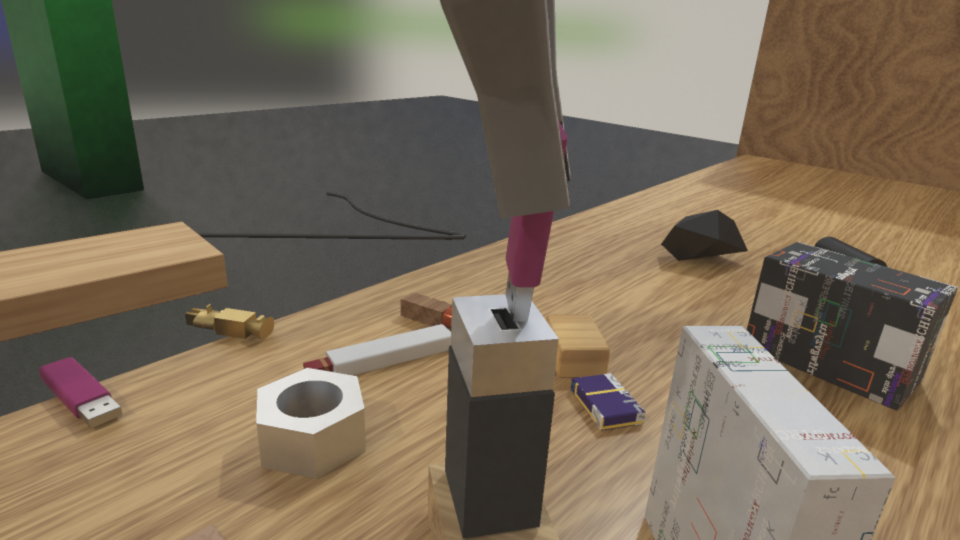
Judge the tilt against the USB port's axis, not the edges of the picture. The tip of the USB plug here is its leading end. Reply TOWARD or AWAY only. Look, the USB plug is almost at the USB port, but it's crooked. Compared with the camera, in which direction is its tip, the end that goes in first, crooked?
AWAY

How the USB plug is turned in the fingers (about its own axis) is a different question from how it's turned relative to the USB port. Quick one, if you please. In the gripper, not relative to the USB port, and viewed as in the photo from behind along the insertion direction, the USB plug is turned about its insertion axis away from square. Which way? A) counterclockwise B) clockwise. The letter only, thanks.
A

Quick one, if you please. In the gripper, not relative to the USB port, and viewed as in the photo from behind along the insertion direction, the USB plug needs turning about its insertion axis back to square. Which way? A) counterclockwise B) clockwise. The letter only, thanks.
B

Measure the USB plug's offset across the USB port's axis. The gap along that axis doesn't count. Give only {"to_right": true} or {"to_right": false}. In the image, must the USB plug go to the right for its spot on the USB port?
{"to_right": false}

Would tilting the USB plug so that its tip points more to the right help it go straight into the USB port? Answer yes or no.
yes

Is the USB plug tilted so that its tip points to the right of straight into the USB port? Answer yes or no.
no

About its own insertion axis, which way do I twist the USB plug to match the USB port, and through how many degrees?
Counterclockwise, through 6 degrees.

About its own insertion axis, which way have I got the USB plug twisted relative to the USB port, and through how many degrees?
Clockwise, through 6 degrees.

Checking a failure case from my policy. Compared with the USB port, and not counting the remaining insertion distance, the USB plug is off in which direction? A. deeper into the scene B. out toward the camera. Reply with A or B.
A

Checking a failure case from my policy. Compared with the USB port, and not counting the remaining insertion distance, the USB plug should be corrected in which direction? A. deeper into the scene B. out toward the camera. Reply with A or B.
B
